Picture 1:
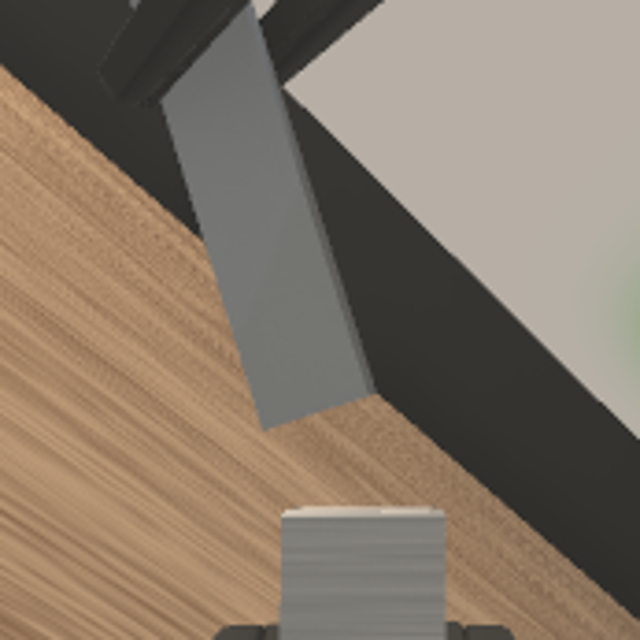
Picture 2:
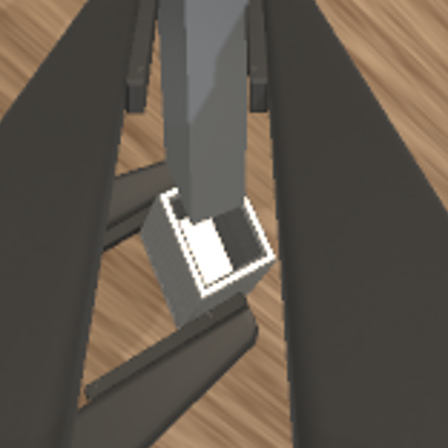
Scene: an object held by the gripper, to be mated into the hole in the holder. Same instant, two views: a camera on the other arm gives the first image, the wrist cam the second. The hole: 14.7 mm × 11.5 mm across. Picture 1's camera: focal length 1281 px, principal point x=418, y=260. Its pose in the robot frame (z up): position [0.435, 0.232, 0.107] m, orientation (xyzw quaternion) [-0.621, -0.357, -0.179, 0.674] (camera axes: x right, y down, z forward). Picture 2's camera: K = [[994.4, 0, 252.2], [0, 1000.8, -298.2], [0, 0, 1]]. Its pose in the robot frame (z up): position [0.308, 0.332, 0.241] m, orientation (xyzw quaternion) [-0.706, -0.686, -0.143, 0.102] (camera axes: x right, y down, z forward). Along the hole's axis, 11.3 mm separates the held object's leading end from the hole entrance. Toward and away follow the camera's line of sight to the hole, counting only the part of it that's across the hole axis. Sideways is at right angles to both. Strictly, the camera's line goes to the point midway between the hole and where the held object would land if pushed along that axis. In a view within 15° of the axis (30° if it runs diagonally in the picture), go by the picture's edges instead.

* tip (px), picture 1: x=321, y=411
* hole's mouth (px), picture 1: x=365, y=509
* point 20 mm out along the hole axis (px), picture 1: x=366, y=340
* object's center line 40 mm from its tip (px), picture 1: x=221, y=93
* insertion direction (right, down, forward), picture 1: [0.00, 0.99, -0.17]
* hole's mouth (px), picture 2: x=217, y=226
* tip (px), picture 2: x=204, y=182
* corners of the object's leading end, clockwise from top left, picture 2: x=165, y=160, x=216, y=140, x=245, y=204, x=191, y=226
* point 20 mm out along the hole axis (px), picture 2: x=241, y=188
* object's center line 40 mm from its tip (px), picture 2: x=201, y=22
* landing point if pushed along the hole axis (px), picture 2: x=192, y=203
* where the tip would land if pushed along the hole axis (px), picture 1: x=320, y=509

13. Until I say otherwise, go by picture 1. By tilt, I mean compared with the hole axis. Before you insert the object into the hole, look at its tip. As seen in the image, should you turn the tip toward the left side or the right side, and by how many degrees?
The left side, 18 degrees

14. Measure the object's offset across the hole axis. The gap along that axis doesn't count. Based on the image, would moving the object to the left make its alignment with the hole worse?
Yes

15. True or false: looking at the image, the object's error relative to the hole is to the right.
False

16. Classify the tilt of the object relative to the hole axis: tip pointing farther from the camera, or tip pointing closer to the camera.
farther

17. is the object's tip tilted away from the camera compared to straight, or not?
yes

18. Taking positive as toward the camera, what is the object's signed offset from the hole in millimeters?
+2 mm

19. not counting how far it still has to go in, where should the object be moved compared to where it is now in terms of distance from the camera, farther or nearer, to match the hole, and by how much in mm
farther, 2 mm

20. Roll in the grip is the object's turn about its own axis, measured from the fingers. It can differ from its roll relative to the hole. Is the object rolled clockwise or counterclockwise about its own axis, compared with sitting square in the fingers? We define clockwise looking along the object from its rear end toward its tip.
counterclockwise

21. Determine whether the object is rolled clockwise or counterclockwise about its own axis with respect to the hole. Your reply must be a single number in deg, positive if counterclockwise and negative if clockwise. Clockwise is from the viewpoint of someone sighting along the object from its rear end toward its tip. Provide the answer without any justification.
-5

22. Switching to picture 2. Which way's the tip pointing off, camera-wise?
Toward the camera.
